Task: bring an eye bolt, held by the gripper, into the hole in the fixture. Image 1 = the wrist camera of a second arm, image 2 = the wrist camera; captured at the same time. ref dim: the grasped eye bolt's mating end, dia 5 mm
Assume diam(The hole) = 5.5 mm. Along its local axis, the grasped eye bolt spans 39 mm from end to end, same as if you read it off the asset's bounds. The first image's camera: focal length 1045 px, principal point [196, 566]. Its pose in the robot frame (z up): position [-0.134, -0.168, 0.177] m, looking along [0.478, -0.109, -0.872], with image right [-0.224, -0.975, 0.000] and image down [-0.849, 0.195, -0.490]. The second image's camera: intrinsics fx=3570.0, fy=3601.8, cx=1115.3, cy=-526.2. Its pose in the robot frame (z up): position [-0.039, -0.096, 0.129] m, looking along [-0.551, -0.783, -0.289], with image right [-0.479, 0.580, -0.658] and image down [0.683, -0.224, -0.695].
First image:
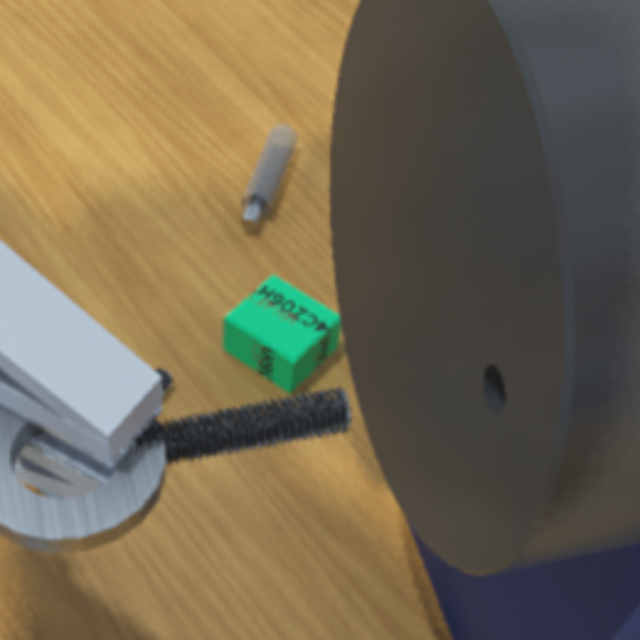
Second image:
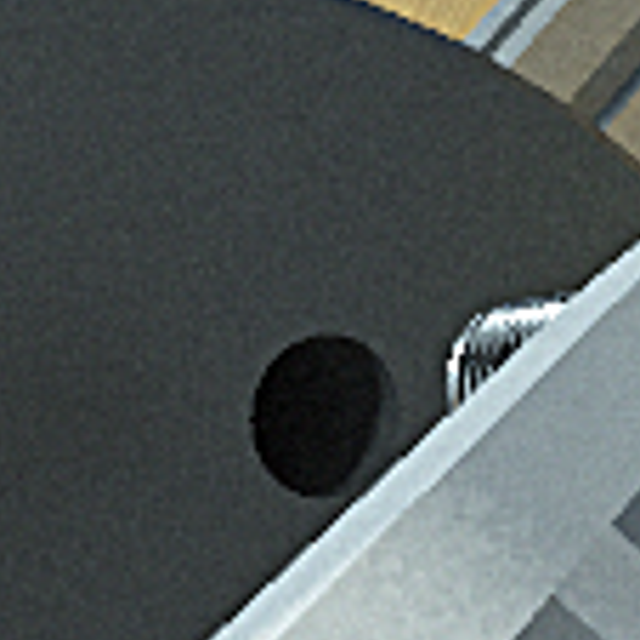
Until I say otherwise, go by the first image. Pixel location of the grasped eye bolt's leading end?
[344, 409]
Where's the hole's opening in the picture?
[494, 389]
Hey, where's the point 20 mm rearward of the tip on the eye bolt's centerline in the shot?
[156, 444]
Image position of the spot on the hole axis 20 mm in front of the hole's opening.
[314, 423]
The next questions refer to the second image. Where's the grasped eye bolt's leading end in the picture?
[516, 383]
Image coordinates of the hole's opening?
[325, 415]
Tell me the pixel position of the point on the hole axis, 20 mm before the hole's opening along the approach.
[596, 402]
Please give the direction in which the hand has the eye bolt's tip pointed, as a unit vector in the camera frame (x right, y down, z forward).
[-0.58, 0.22, 0.78]
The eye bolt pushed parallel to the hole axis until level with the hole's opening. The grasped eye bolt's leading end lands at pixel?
[296, 396]
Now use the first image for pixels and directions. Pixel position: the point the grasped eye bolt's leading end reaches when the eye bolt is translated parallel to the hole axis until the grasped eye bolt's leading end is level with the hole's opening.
[496, 381]
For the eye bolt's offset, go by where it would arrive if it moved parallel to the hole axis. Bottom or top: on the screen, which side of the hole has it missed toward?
top
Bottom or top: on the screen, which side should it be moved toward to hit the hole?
bottom
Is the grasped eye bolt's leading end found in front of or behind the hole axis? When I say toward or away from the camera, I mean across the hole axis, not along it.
in front
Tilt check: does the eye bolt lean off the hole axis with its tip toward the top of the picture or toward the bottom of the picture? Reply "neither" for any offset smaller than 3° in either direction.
neither
